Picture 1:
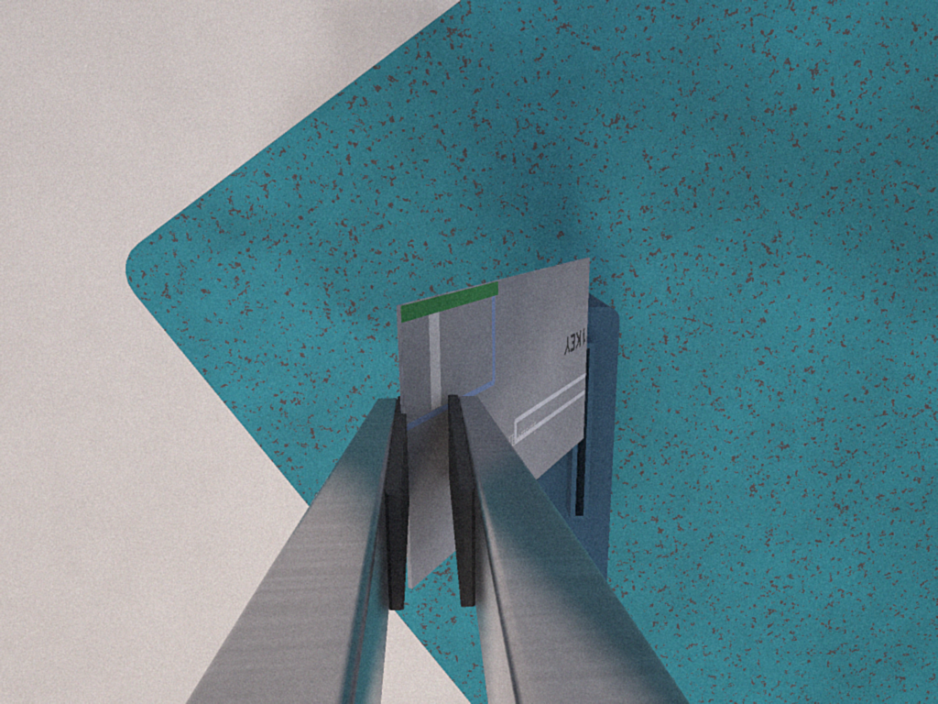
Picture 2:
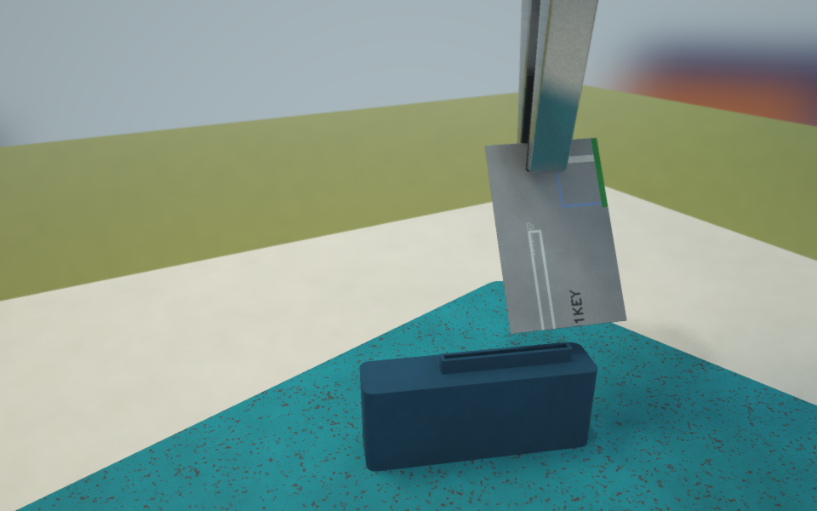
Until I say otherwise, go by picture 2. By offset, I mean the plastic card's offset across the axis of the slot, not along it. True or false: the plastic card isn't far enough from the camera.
False

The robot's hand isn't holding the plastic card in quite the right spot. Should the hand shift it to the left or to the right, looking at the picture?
It should shift it to the left.

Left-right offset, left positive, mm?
-26.0 mm

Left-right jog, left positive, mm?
26.0 mm

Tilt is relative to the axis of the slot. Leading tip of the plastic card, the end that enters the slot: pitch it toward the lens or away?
Away

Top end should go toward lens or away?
toward

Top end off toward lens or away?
away

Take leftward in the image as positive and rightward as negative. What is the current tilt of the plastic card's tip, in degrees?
-13°
